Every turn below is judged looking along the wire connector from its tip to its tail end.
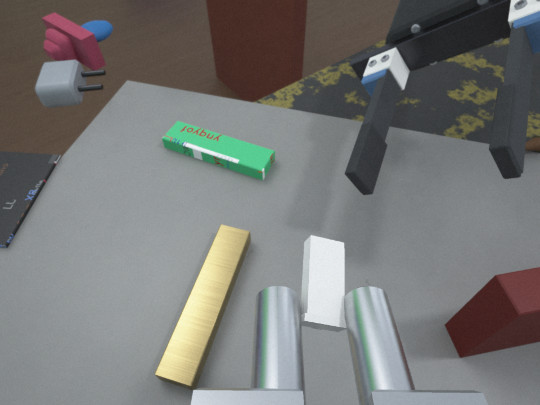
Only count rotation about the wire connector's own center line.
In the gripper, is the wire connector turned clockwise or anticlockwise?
Anticlockwise
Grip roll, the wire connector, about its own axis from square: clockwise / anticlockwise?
Anticlockwise
